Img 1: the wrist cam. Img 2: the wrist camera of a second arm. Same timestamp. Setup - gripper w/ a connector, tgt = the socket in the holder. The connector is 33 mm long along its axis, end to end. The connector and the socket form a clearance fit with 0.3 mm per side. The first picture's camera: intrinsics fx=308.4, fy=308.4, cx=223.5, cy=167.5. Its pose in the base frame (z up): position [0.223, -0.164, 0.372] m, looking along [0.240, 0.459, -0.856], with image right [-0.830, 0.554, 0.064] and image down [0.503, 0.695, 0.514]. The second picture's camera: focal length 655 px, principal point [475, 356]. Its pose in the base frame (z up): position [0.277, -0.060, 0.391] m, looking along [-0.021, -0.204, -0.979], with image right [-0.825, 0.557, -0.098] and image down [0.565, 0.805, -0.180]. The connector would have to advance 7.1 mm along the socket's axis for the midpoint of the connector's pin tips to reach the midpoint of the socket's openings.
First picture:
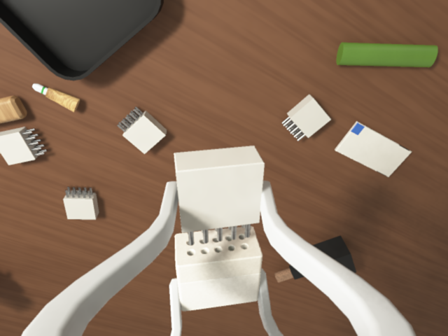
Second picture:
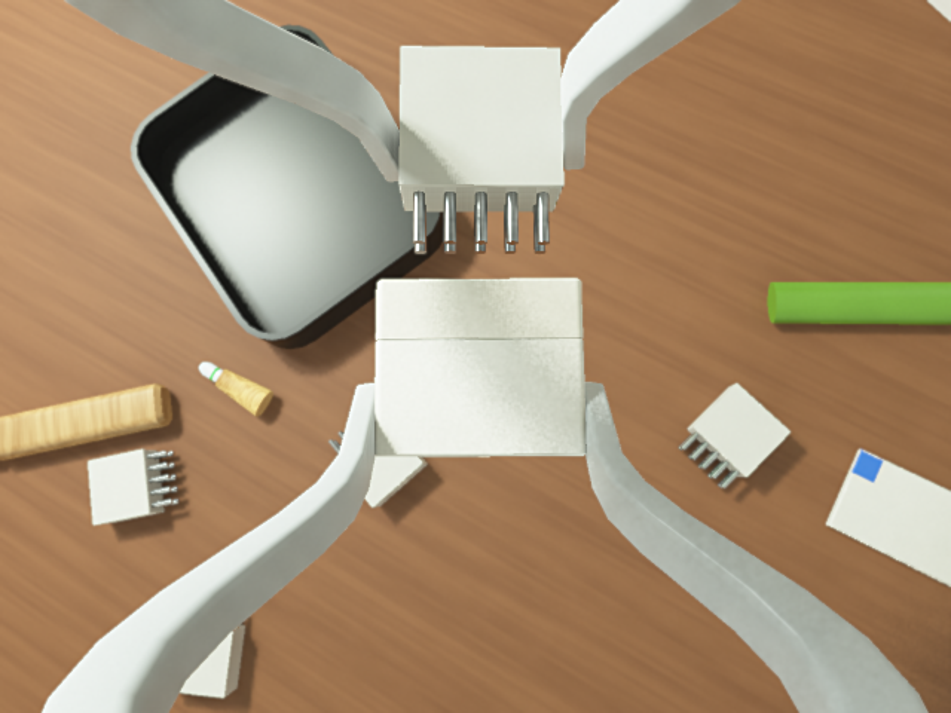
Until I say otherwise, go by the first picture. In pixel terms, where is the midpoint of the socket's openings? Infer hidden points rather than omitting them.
[217, 244]
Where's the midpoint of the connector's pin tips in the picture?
[218, 234]
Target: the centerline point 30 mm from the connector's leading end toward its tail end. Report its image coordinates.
[218, 165]
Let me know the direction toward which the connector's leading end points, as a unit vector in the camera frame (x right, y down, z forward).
[0.00, 0.84, 0.54]
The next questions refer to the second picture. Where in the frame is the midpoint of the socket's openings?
[479, 291]
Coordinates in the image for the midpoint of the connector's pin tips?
[480, 247]
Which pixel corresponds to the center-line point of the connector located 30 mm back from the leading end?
[479, 80]
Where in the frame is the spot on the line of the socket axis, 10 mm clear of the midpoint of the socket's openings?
[478, 234]
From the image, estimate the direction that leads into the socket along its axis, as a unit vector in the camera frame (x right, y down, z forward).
[0.01, 0.99, -0.15]
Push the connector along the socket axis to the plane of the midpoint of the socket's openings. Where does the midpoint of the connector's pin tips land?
[481, 288]
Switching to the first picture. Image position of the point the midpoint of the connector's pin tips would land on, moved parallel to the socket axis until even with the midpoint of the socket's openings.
[218, 248]
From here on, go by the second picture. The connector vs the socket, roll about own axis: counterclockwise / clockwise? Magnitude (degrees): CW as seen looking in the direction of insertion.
counterclockwise, 2°
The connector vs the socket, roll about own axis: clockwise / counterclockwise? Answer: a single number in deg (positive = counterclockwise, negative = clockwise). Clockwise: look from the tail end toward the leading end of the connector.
2
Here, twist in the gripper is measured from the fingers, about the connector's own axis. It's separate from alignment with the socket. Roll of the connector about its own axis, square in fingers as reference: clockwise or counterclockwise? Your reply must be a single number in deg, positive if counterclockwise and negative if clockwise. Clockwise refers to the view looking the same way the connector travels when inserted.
10
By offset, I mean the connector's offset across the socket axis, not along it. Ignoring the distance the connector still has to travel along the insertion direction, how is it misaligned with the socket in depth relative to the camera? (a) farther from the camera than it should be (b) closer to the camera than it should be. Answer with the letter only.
b
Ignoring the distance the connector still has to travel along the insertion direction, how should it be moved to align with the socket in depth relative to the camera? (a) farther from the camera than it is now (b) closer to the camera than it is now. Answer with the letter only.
a
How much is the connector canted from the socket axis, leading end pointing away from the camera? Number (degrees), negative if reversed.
0
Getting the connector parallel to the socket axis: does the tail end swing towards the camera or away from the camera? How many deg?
0°
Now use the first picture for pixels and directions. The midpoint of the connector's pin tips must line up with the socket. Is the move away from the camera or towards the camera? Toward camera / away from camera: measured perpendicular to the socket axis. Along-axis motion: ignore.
away
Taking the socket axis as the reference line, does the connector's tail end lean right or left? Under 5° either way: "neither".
neither
